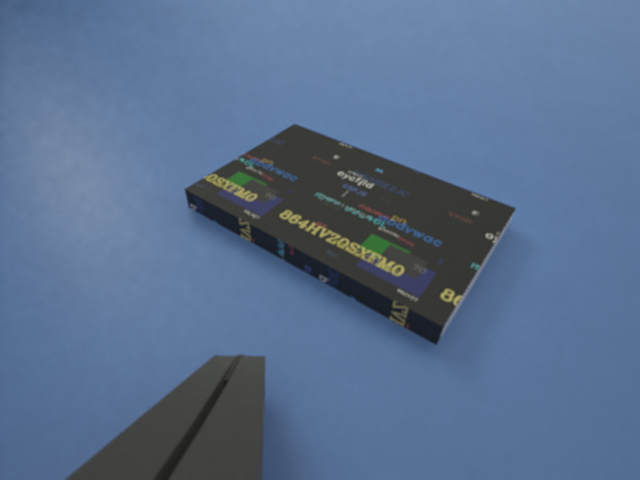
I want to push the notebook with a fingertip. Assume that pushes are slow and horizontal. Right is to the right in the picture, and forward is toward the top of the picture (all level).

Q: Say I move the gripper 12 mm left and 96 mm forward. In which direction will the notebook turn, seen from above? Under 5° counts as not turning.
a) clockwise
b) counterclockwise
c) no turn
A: a

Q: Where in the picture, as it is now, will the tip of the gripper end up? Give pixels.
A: [242, 190]

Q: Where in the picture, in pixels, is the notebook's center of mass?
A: [348, 207]

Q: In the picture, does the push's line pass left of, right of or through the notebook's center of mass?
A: Left of it
